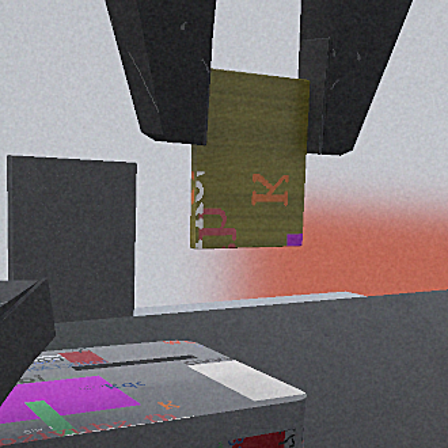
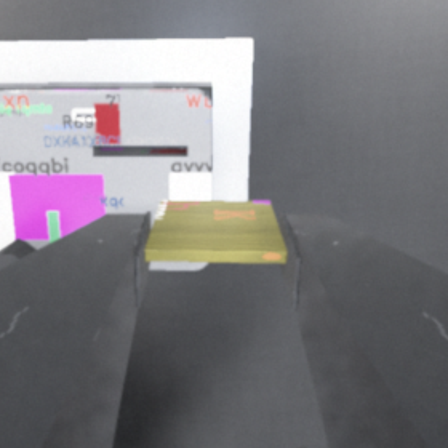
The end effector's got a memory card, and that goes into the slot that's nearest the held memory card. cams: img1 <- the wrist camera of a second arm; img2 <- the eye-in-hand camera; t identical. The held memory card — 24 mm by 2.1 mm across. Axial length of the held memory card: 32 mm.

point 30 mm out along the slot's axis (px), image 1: [140, 204]
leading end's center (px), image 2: [215, 204]
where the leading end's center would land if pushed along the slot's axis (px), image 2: [213, 180]
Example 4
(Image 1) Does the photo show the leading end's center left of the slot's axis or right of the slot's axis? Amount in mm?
20.4 mm right
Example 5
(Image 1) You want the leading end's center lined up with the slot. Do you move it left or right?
left
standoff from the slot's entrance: 22.9 mm
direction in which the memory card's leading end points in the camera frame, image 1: [-0.05, 0.98, 0.20]
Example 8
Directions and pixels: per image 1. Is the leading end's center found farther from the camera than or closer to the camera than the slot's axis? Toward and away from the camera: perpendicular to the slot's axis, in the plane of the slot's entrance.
farther
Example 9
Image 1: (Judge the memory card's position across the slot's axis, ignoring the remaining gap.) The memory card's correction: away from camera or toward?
Toward the camera.
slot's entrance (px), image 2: [140, 151]
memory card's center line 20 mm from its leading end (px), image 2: [215, 233]
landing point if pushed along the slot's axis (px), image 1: [242, 362]
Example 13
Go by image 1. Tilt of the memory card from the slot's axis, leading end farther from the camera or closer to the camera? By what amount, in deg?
0°
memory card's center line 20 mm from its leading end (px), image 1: [251, 140]
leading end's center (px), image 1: [248, 247]
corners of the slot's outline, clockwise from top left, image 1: [70, 366], [191, 354], [198, 358], [76, 370]
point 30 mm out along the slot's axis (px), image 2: [124, 178]
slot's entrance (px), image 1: [137, 362]
